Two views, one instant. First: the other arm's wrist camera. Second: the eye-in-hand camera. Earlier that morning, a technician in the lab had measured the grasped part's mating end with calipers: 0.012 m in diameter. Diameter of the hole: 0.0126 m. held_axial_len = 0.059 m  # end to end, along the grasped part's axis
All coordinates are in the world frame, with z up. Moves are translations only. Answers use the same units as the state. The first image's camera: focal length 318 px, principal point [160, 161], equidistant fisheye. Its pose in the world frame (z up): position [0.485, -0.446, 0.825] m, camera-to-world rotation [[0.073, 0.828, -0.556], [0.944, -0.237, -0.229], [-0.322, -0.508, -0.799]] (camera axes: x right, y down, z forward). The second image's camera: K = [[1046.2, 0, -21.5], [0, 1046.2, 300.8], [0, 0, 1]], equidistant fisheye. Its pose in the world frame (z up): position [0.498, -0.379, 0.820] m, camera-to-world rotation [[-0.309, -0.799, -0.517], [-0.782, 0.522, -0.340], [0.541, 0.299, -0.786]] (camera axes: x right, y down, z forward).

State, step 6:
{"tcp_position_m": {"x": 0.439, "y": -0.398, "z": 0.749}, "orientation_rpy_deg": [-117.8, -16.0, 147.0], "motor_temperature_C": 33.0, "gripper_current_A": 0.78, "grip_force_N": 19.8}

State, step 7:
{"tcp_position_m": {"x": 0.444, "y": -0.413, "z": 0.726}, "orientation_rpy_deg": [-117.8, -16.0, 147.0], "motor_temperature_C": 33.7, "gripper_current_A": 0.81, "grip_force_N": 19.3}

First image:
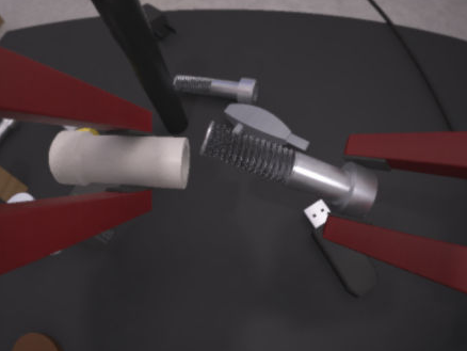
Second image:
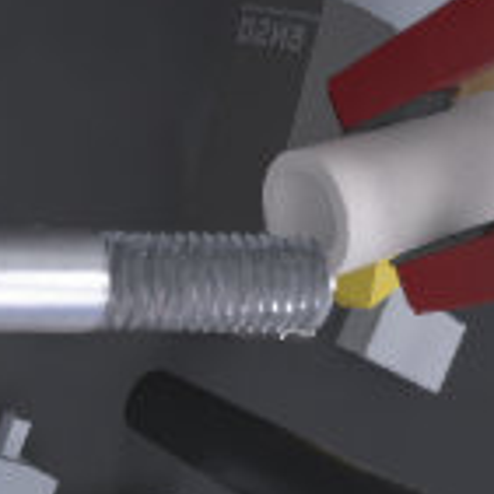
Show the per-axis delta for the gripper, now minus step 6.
{"x": 0.005, "y": -0.015, "z": -0.023}
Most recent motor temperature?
33.7 C
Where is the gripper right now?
{"x": 0.444, "y": -0.413, "z": 0.726}
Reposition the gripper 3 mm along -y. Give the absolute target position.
{"x": 0.444, "y": -0.416, "z": 0.726}
